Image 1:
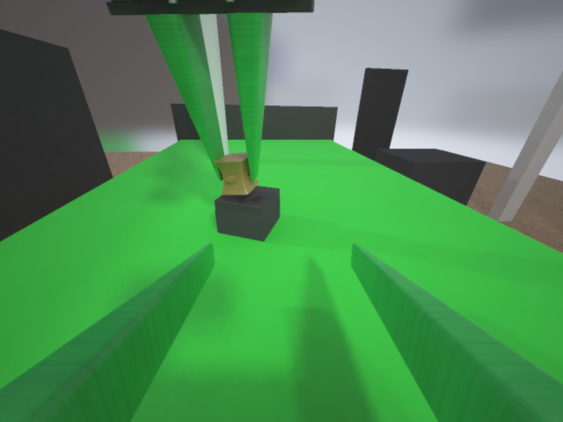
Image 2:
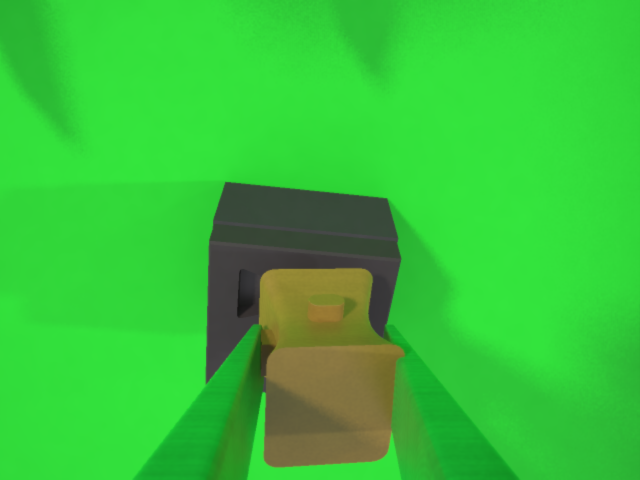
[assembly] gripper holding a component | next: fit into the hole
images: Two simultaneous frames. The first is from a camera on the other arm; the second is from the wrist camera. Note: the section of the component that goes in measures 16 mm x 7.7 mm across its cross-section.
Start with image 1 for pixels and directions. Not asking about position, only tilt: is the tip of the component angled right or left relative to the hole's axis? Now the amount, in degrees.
right, 7°
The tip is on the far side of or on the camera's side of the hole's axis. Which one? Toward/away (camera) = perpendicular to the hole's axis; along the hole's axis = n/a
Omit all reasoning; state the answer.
far side
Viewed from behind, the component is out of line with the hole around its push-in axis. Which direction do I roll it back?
Clockwise
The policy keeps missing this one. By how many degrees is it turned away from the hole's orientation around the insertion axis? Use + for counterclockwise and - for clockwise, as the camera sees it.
3°
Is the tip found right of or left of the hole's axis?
left
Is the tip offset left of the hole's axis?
yes
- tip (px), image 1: (242, 192)
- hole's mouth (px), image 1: (257, 199)
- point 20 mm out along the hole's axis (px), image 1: (256, 179)
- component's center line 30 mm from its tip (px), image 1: (236, 163)
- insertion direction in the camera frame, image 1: [-0.02, 0.89, 0.45]
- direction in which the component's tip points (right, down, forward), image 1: [0.10, 0.88, 0.46]
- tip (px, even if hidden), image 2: (311, 312)
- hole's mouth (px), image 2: (252, 295)
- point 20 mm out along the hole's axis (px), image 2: (245, 343)
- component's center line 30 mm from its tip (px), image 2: (327, 389)
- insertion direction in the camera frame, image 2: [-0.02, -0.49, 0.87]
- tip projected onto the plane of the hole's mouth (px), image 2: (311, 303)
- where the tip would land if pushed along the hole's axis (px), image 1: (242, 196)
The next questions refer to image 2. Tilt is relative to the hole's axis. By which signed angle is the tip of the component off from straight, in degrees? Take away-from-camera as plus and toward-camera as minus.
+2°
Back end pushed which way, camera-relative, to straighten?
Away from the camera.
